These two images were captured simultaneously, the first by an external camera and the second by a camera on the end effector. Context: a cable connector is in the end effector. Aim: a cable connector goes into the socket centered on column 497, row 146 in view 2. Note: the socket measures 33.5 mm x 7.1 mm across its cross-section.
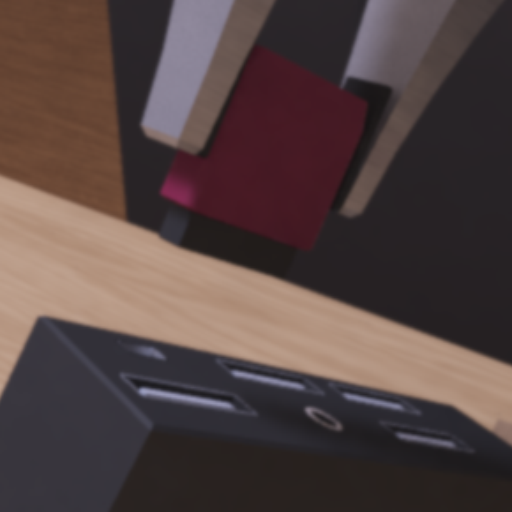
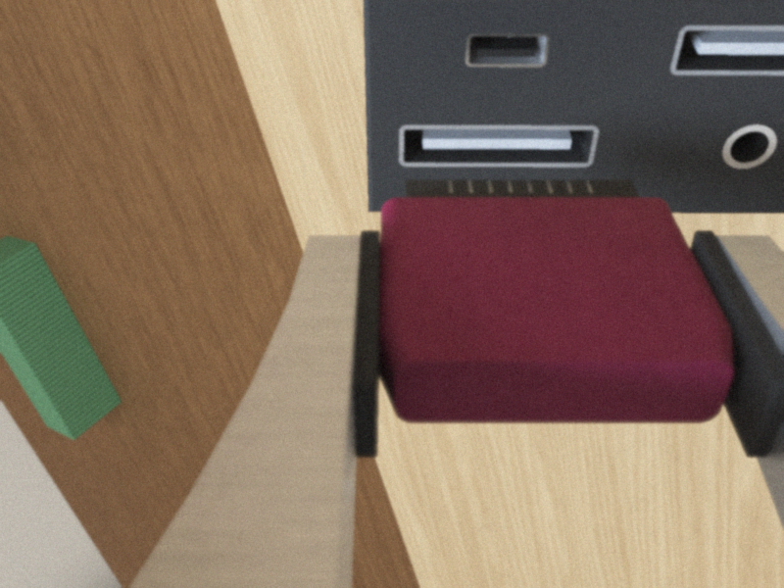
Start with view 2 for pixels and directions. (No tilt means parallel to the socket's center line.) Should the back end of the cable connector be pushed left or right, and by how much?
Left, 1.7°
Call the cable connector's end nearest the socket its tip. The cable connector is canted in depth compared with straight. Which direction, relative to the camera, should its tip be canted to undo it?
Toward the camera
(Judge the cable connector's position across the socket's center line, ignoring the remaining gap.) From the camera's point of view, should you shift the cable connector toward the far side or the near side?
The far side
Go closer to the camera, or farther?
Farther.
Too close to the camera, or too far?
Too close.
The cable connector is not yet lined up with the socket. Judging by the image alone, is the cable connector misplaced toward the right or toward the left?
Toward the right
